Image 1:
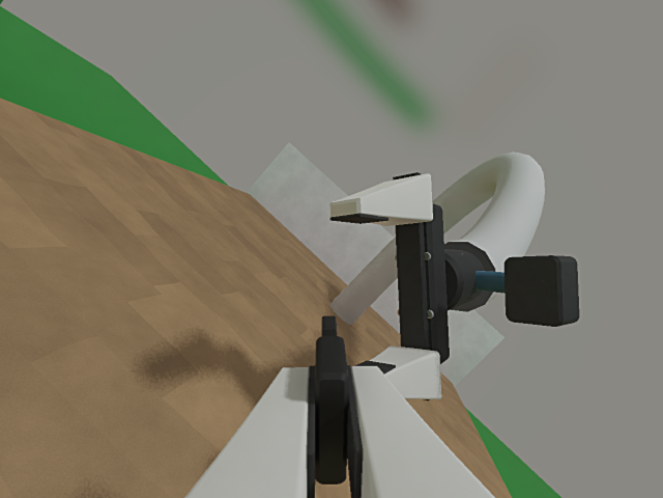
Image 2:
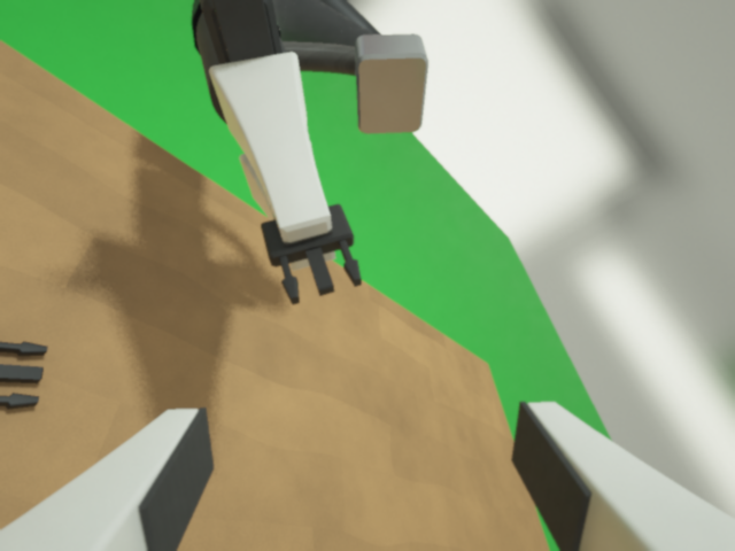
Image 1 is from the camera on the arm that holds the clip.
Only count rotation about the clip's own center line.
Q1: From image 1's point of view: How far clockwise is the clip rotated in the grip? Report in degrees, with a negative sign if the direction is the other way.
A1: 0
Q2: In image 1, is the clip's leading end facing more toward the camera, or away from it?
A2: away
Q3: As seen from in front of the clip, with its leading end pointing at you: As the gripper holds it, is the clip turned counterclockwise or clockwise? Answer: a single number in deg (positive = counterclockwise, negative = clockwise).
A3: 0
